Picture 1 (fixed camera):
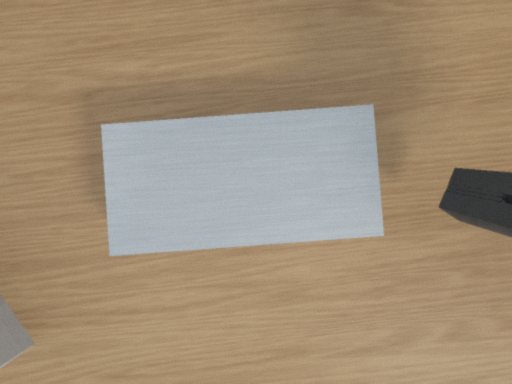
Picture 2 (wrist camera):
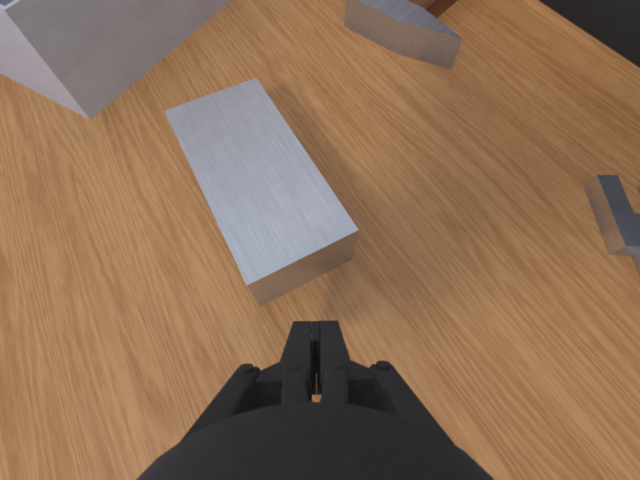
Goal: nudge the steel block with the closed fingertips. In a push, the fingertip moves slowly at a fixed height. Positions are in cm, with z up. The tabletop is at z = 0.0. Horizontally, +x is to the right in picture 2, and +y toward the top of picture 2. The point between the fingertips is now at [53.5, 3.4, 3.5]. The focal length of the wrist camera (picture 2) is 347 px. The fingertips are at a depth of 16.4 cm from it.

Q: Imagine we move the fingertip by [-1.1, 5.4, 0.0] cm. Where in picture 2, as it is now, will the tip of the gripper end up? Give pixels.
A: [296, 242]

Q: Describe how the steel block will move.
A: It slides along with almost no turn.
